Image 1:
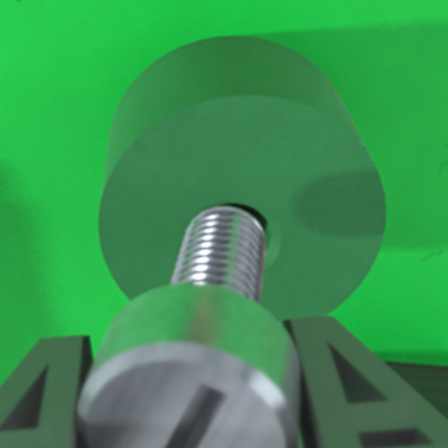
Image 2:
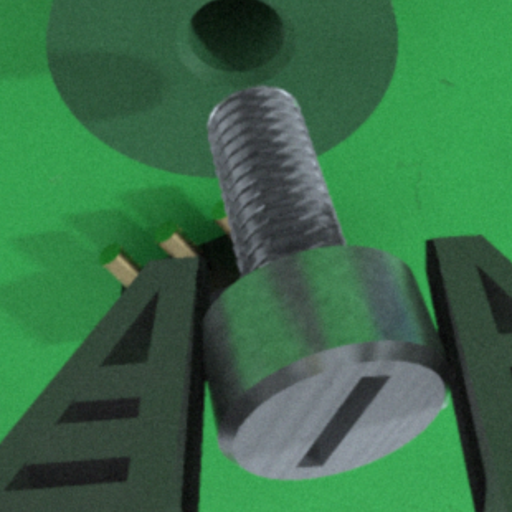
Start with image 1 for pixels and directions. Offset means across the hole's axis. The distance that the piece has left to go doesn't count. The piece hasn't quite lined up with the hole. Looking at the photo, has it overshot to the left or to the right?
It has overshot to the left.

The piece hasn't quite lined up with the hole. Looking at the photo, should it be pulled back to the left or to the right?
It should be pulled back to the right.

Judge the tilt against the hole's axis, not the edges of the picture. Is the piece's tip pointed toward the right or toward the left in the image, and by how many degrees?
Toward the right, 10°

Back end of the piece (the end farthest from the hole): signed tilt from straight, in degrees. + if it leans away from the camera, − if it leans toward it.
-4°

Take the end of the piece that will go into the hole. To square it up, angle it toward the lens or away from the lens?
Toward the lens

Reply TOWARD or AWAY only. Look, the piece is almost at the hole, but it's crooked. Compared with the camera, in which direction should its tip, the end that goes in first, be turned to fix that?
TOWARD

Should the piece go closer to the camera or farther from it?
Farther

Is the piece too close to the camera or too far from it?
Too close
